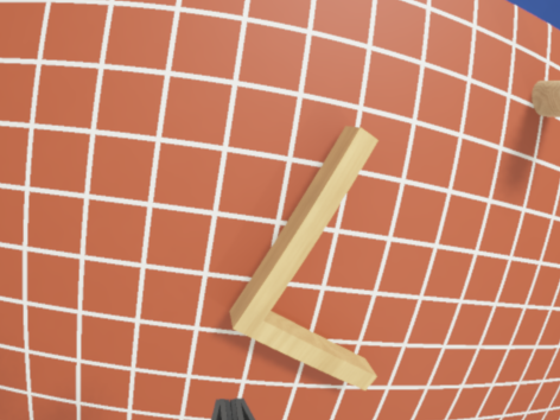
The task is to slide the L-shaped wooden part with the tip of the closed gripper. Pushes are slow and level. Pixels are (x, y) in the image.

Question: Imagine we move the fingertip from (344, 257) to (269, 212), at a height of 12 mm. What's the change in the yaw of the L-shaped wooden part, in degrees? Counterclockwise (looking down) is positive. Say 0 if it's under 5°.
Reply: 20
